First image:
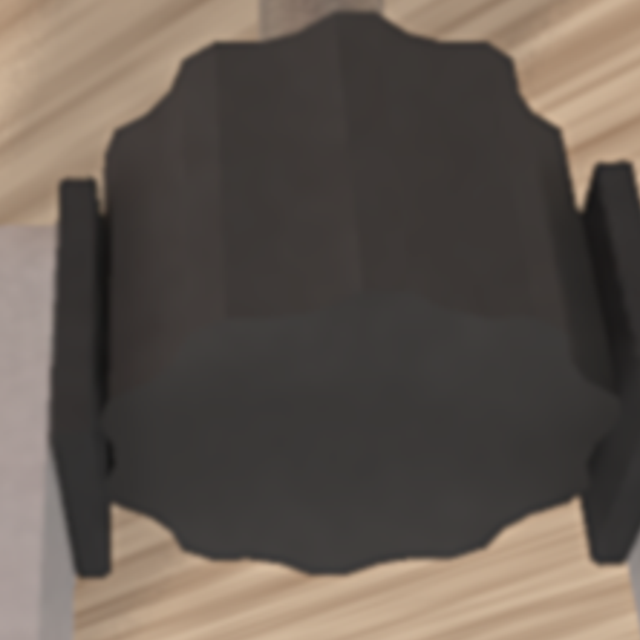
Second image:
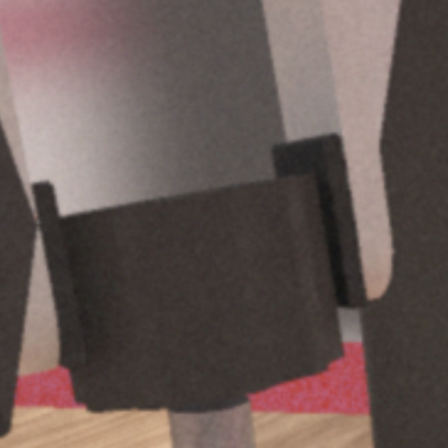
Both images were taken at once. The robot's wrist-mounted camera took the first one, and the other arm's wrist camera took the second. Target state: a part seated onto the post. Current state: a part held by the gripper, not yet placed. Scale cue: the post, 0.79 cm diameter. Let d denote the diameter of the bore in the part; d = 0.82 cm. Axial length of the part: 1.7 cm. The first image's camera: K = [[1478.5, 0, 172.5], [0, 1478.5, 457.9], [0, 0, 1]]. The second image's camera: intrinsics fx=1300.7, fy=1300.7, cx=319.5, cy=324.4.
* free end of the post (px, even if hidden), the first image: (325, 182)
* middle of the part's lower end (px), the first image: (329, 192)
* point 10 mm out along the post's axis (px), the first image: (328, 317)
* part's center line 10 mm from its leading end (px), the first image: (342, 338)
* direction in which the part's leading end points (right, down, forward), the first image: [-0.01, -0.84, 0.54]
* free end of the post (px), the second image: (208, 403)
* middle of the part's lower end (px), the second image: (210, 378)
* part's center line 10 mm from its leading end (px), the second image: (191, 272)
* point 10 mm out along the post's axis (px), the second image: (196, 299)
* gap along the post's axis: 2.7 mm
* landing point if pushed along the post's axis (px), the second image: (214, 407)
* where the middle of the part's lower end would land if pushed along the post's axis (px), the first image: (328, 157)

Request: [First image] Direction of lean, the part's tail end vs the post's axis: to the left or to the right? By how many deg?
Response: right, 3°

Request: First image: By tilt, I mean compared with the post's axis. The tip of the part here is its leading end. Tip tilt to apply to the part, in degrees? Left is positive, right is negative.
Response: -3°

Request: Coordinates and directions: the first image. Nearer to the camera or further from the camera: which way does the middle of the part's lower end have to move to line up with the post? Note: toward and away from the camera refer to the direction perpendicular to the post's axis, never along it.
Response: further

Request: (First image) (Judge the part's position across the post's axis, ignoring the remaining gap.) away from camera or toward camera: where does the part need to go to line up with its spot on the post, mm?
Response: away from camera, 1.9 mm

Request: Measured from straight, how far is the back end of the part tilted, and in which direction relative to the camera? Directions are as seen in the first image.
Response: 2°, away from the camera

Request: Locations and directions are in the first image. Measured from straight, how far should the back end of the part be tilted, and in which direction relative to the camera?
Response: 2°, toward the camera
